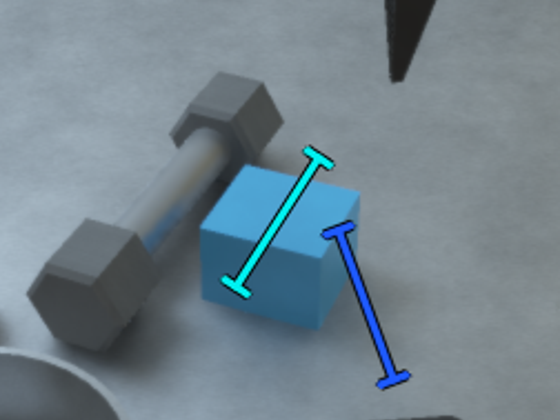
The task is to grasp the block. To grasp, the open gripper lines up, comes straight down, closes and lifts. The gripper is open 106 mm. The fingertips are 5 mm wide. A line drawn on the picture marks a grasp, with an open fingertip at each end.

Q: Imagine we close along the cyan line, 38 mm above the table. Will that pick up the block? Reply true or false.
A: true
